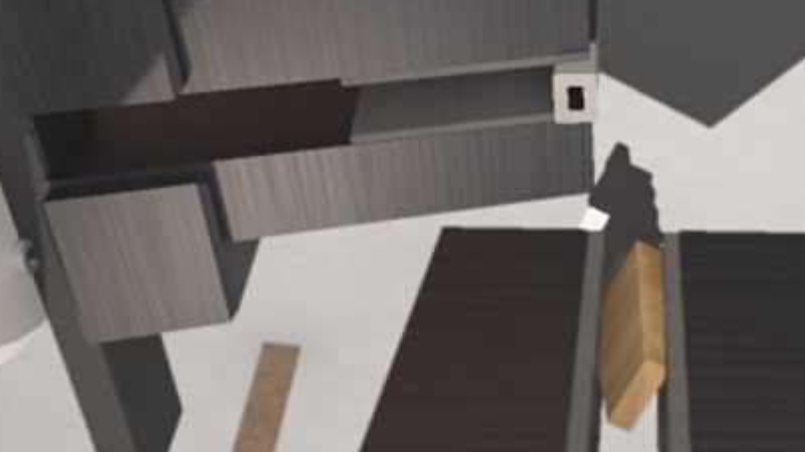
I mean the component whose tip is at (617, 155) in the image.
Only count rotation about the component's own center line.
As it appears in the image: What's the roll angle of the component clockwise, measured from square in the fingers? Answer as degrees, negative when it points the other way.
27
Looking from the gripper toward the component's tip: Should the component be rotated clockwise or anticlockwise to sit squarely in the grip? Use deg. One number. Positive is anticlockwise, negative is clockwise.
27
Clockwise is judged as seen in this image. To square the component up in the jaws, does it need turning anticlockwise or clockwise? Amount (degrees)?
anticlockwise, 27°
